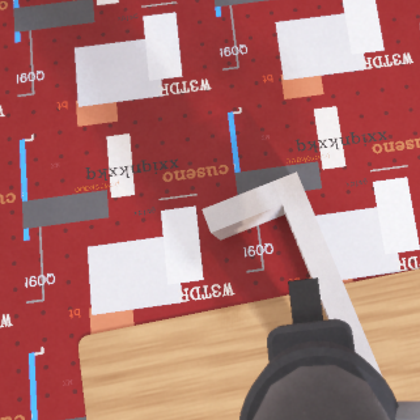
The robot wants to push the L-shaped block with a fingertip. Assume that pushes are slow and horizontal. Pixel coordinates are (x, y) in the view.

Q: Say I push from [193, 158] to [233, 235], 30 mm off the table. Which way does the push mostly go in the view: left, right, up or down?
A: down

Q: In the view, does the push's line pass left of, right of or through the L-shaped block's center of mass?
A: Left of it

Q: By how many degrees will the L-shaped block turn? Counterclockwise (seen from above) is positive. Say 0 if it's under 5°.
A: 13
